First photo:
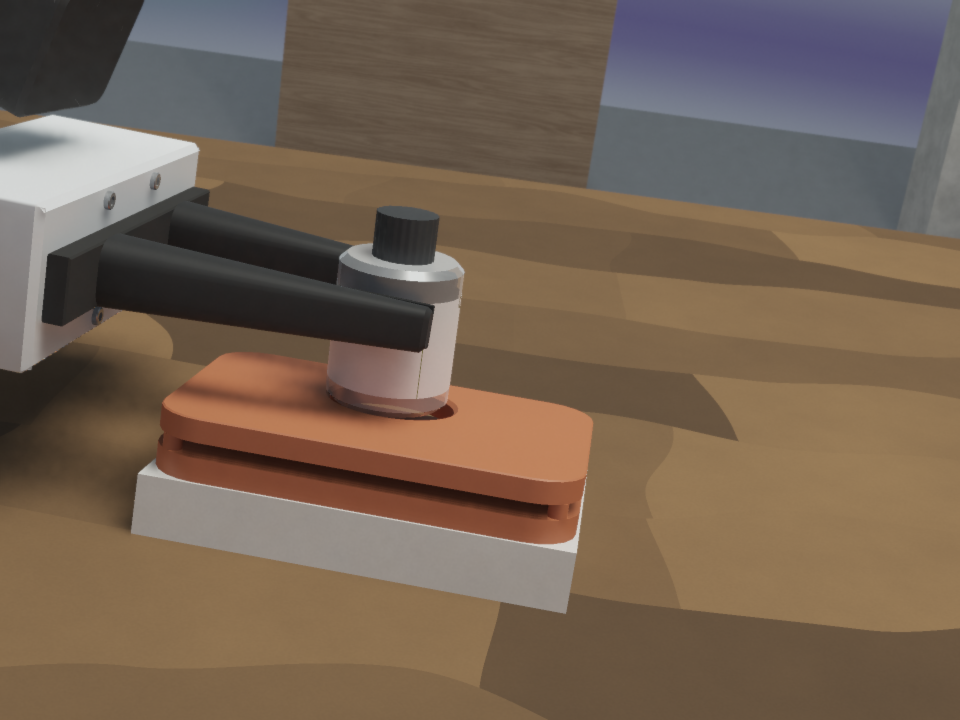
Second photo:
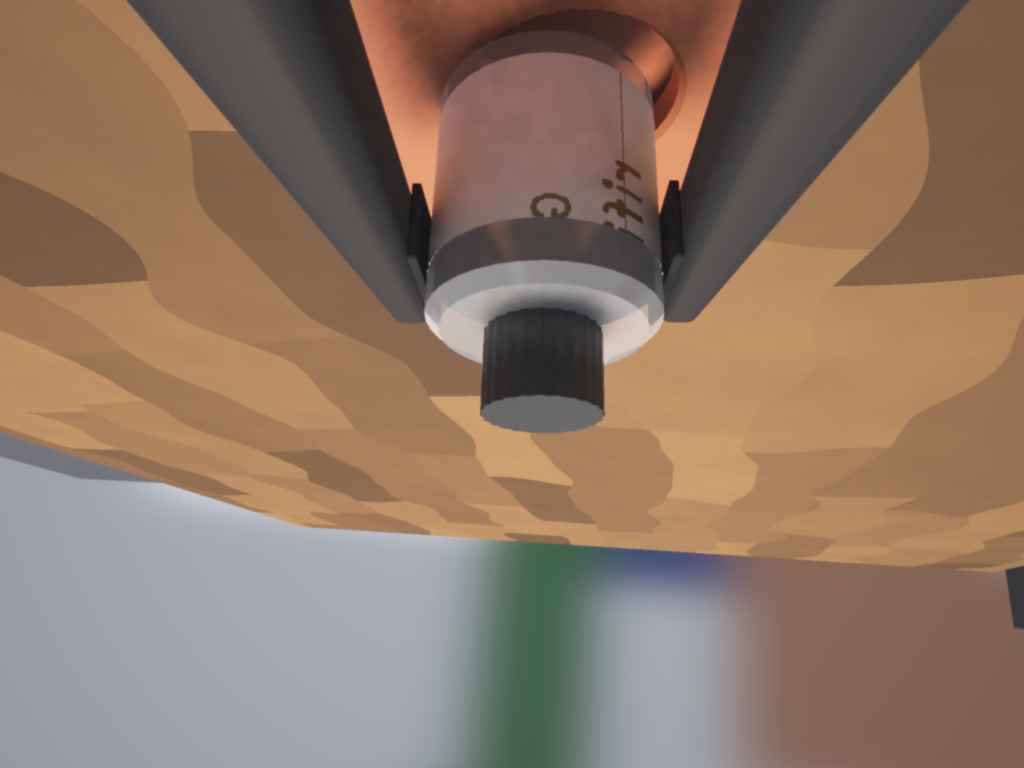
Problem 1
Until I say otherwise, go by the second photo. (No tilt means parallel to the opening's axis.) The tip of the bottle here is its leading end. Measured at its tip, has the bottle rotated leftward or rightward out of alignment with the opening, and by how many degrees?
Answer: Rightward, 4°
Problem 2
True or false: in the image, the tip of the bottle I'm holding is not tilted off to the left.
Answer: True
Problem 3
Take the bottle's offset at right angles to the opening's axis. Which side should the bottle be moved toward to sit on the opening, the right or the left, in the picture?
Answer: right
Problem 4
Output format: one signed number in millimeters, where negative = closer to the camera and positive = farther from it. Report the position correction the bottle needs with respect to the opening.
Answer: 1
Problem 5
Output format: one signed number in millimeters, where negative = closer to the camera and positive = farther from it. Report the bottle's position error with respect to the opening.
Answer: -1
